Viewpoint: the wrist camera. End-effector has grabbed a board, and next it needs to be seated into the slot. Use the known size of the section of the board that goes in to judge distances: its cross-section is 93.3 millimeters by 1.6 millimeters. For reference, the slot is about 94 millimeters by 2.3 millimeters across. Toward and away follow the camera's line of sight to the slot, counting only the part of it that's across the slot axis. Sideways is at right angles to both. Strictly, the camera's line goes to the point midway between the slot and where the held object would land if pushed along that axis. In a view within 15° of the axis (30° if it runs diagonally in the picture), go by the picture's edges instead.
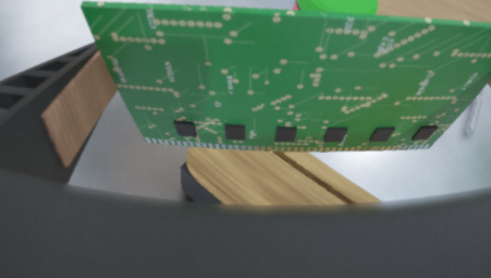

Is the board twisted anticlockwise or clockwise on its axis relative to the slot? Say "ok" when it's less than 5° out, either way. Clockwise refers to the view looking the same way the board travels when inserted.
Anticlockwise
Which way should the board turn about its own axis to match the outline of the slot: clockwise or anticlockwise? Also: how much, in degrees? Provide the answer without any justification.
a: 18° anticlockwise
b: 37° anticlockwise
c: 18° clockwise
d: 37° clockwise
d
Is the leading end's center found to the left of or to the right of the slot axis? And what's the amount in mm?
Left, 22 mm
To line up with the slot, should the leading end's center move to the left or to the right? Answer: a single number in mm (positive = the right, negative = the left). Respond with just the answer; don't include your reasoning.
22
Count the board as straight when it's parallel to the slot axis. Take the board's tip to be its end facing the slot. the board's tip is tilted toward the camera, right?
yes
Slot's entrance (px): [339, 194]
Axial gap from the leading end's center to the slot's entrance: 32 mm
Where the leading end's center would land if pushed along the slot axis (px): [285, 175]
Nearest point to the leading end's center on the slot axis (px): [360, 174]
